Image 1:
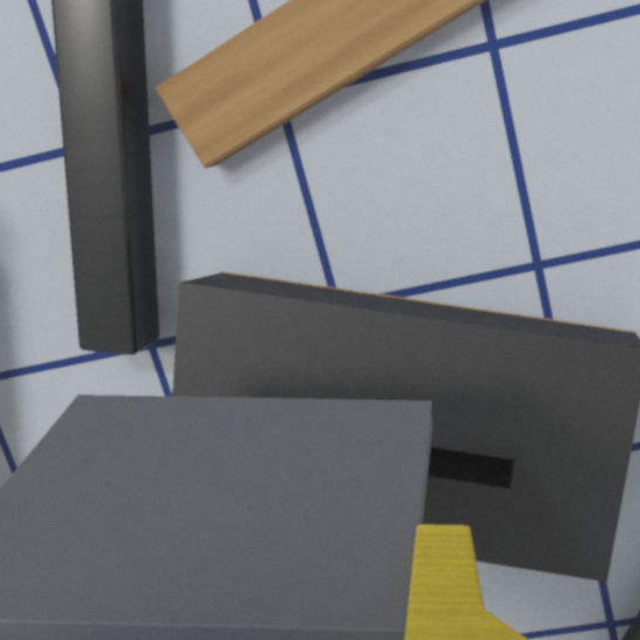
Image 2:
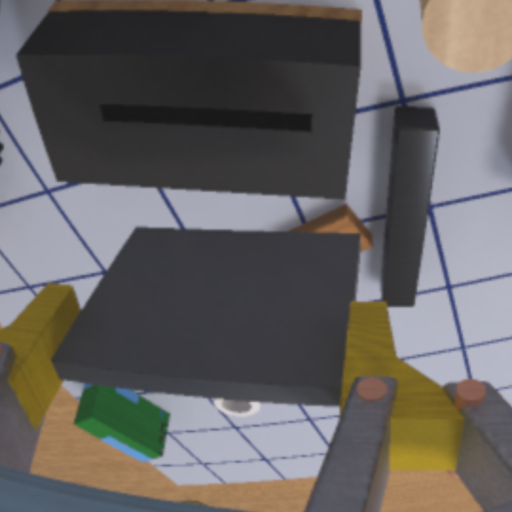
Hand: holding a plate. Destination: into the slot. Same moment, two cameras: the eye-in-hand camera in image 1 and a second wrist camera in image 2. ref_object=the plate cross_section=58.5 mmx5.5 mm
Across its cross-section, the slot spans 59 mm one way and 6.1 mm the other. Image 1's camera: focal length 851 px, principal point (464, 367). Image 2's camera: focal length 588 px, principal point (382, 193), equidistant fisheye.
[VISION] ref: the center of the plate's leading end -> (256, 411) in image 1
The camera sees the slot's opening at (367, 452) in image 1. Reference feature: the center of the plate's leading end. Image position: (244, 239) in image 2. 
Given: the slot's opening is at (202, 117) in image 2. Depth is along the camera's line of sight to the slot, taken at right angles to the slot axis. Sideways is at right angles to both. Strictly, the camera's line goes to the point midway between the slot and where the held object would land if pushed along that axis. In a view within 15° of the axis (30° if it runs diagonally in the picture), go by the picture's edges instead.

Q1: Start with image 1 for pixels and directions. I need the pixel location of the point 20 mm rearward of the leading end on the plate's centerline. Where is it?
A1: (223, 483)
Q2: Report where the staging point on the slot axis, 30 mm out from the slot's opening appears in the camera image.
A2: (334, 504)
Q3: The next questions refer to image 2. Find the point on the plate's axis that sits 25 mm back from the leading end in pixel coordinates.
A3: (219, 302)
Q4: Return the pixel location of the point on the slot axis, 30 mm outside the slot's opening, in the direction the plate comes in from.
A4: (179, 199)
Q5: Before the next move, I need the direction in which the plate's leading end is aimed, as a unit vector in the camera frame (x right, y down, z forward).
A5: [0.02, -0.48, 0.88]
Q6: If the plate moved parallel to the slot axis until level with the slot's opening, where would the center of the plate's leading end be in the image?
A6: (257, 158)
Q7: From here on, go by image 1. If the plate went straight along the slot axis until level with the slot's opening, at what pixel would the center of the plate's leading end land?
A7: (302, 375)
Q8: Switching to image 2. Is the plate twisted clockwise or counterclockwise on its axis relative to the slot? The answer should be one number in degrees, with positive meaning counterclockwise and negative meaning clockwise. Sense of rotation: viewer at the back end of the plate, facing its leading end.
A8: 6
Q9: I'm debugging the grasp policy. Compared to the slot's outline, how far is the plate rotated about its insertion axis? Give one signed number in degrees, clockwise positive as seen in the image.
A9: -6°
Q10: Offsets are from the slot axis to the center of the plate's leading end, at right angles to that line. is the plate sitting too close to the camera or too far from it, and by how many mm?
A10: too far from the camera, 10.2 mm
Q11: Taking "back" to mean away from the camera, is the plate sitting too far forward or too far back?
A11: too far back
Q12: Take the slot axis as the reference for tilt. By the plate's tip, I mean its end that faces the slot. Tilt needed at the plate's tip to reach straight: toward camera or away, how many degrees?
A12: Toward, 16°
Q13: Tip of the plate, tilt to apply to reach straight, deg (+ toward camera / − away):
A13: 16°
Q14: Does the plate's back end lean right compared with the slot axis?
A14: No
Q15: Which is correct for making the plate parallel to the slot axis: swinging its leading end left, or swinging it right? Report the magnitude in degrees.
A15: Left, 9°
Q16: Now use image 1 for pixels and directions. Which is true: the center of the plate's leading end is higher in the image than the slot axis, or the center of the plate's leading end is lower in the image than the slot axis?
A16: Higher
